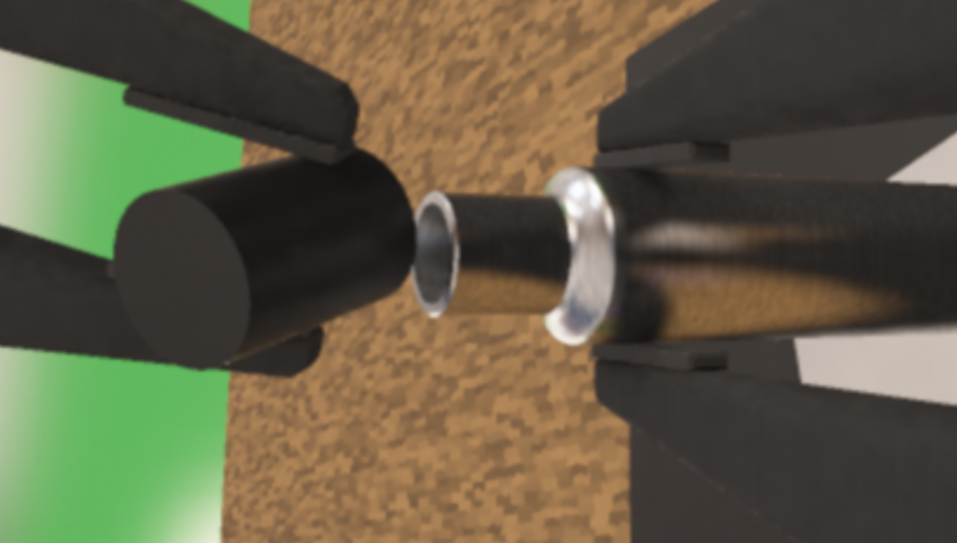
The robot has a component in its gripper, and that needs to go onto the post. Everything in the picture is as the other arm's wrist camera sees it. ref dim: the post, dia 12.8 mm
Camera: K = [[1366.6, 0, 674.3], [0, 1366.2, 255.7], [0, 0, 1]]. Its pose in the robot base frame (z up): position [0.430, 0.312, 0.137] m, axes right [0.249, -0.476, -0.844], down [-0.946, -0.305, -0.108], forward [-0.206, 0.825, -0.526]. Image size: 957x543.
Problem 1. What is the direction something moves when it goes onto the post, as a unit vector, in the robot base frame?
[0.10, 0.02, -1.00]
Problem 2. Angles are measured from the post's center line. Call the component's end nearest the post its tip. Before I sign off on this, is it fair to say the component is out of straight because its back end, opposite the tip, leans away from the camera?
No
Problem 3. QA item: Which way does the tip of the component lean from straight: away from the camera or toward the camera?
The tip leans 30° away from the camera.
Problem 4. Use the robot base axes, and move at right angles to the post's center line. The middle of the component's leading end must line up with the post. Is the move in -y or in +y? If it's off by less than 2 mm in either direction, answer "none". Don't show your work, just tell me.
-y
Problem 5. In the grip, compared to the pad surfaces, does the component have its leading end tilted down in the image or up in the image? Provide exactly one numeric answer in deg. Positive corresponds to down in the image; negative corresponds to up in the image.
-2
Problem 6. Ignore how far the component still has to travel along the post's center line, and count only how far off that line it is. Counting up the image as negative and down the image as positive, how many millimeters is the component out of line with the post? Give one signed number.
-3.0 mm
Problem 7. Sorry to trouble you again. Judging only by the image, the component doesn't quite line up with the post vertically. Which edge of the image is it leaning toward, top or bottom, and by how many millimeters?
Top, 3.0 mm
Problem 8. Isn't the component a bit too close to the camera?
No
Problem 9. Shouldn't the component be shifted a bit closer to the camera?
Yes
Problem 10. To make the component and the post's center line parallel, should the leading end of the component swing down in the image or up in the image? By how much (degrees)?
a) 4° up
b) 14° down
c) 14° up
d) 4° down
b
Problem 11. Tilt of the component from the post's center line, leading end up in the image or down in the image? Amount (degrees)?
14° up
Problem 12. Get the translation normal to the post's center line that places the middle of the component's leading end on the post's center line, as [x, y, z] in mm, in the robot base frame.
[-1.1, -6.8, -0.3]
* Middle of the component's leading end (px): [354, 223]
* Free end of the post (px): [431, 253]
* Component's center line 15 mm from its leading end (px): [248, 258]
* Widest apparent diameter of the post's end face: 124 px
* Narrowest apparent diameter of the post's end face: 46 px
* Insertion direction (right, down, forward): [0.85, 0.01, 0.52]
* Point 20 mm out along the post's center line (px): [232, 251]
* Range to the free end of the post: 14.2 cm
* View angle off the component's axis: 44°
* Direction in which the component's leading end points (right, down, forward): [0.47, -0.24, 0.85]
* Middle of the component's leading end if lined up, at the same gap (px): [374, 253]
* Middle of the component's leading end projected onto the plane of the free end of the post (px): [410, 224]
